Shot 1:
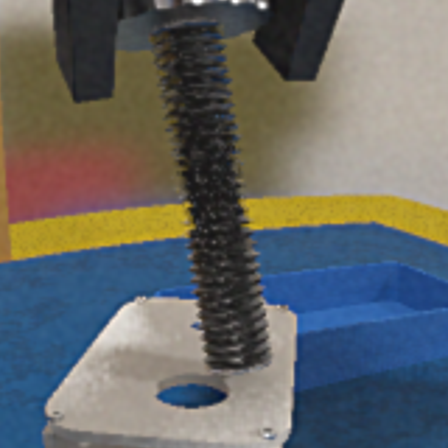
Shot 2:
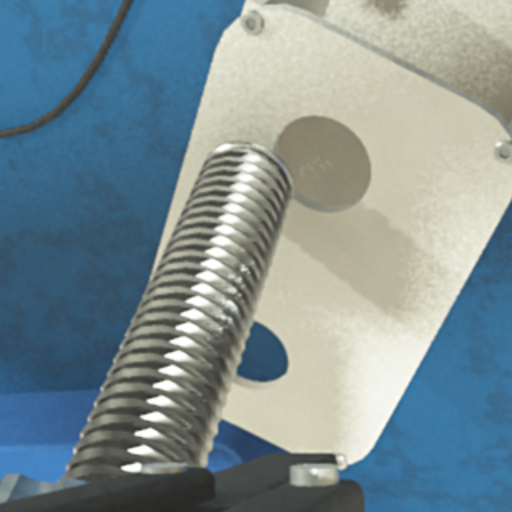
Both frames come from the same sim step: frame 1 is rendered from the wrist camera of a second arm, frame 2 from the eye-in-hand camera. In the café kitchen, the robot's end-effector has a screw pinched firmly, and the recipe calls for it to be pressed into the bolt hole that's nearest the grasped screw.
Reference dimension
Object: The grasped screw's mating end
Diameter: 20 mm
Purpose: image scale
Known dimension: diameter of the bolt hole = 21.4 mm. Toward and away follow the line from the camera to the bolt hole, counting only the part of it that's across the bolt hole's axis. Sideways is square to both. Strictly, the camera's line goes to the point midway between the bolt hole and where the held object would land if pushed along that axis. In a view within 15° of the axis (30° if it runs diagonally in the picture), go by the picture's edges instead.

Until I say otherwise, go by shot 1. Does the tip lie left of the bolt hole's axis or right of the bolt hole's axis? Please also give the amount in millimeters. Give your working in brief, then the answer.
Tip at (239, 365), bolt hole at (191, 390)
Gap along the axis ≈ 4.8 mm
Pushed straight in, it lands at (238, 381)
Its miss has a component of 46.6 px right
Scale that way ≈ 3.57 px/mm
Offset = 46.6 / 3.57 = 13.1 mm
So: Right, 13.1 mm
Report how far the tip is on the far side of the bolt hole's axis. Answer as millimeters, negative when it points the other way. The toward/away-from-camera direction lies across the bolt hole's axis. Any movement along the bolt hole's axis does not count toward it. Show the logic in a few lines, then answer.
Shot 1: tip at (239, 365), bolt hole at (191, 390)
Shot 2: tip at (248, 179), bolt hole at (321, 165)
Let g be the gap along the axis, d the offset away from shot 1's camera, and s the offset to the right in shot 1
s ≈ 13.1 mm
In shot 1 it looks 6.9 mm out along the axis: 0.9 g + 0.44 d - 0.02 s = 6.9
In shot 2 it looks 11.6 mm out along the axis: 0.51 g + 0.8 d + 0.3 s = 11.6
Solving: g = 4.8 mm, d = 6.6 mm
So: 6.6
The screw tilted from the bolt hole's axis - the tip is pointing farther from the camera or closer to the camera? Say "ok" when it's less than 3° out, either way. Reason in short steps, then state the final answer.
If it were straight, the screw would be seen about 66° from end-on
It's seen about 74° from end-on
Its rear end leans 74 - 66 = 8° farther from the camera, so its tip points closer to the camera
So: Closer
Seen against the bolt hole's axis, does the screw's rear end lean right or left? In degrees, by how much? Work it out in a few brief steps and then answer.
Tip at (239, 365)
50 mm back along its center line: (212, 187)
If it were straight, that would be at (245, 187)
The difference has a component of 32.5 px left
At about 3.87 px/mm, that's 32.5 / 3.87 = 8.4 mm
Its rear end leans asin(8.4 / 50) = 10° that way, so its tip points right
So: Left, 10°
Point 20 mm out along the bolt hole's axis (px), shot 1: (192, 322)
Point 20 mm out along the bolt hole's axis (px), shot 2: (288, 208)
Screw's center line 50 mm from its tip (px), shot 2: (182, 352)
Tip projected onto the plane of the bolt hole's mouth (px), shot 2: (257, 170)
